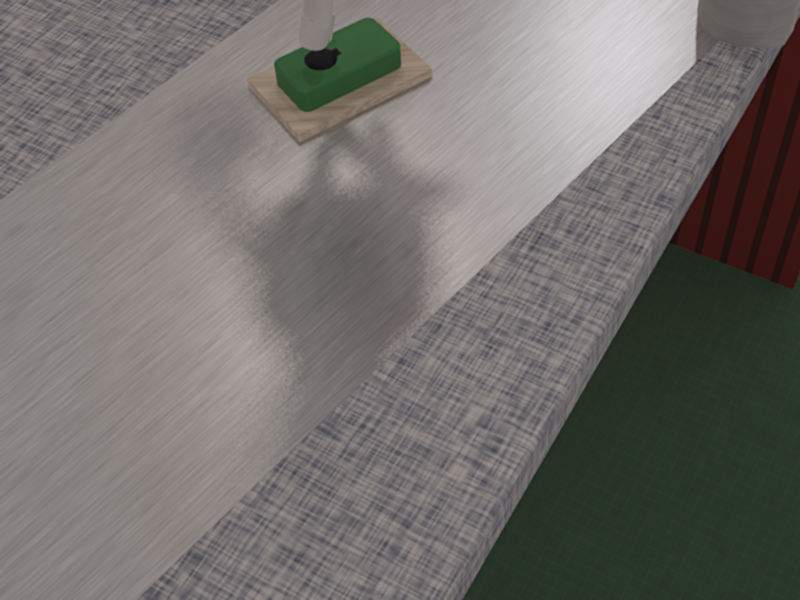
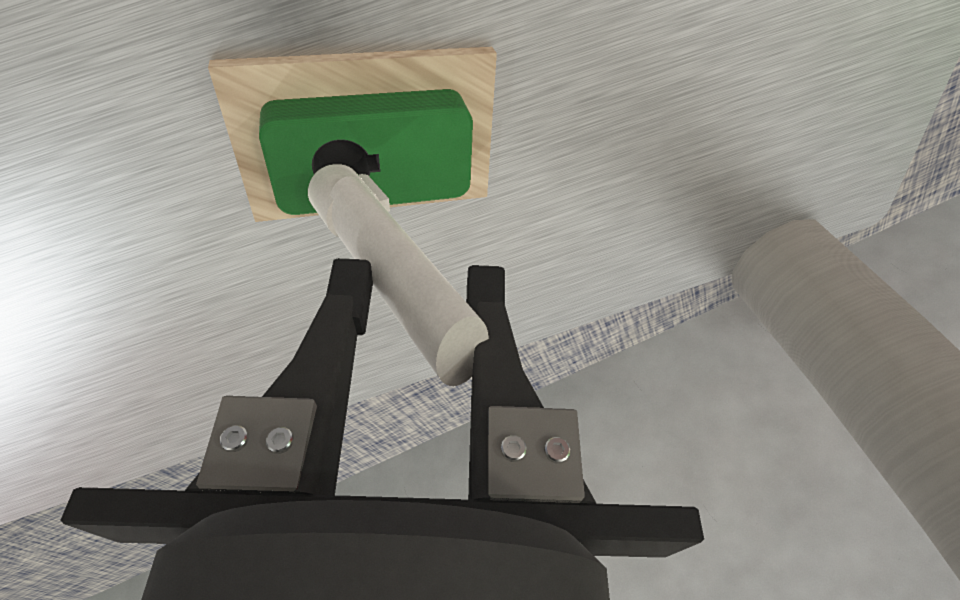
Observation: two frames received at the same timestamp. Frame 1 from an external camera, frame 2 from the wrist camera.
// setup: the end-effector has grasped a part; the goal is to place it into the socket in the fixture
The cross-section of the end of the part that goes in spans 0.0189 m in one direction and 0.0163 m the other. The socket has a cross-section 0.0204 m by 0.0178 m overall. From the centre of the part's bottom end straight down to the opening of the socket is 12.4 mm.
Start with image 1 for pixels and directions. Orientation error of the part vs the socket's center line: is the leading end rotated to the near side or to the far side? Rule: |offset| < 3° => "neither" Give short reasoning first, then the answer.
If it were straight, the part would be seen about 50° from end-on
It's seen about 61° from end-on
Its tail end leans 61 - 50 = 11° to the far side, so its leading end points to the near side
Answer: Near side

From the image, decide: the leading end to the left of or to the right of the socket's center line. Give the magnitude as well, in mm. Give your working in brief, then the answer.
Leading end at [312, 43], socket at [320, 59]
Gap along the axis ≈ 12.4 mm
Pushed straight in, it lands at [314, 61]
Its miss has a component of 6.4 px left
Scale that way ≈ 1.84 px/mm
Offset = 6.4 / 1.84 = 3.5 mm
Answer: 3.5 mm left

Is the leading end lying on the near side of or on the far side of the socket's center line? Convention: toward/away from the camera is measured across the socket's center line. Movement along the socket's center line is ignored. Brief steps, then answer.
Image 1: leading end at [312, 43], socket at [320, 59]
Image 2: leading end at [332, 187], socket at [342, 166]
Let g be the gap along the axis, d the offset away from image 1's camera, and s the offset to the right in image 1
s ≈ -3.5 mm
In image 1 it looks 8.8 mm out along the axis: 0.76 g + 0.65 d = 8.8
In image 2 it looks 5.8 mm out along the axis: 0.51 g - 0.77 d + 0.39 s = 5.8
Solving: g = 12.5 mm, d = -1.0 mm
Answer: Near side

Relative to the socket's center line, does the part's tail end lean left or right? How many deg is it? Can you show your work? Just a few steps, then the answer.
Leading end at [312, 43]
20 mm back along its center line: [317, 9]
If it were straight, that would be at [308, 13]
The difference has a component of 9.5 px right
At about 1.91 px/mm, that's 9.5 / 1.91 = 5.0 mm
Its tail end leans asin(5.0 / 20) = 14° that way, so its leading end points left
Answer: 14° right

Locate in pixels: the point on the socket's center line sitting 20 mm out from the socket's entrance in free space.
[317, 30]

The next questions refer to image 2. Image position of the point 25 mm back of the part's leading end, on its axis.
[365, 229]

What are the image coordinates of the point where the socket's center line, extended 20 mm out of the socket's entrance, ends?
[347, 201]

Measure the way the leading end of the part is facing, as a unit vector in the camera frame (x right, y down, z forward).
[-0.53, -0.59, 0.61]

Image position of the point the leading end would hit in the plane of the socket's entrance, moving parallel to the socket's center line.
[330, 165]

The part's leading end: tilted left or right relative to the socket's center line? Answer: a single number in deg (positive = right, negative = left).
-17

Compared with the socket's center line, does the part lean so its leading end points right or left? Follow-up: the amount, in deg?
17° left
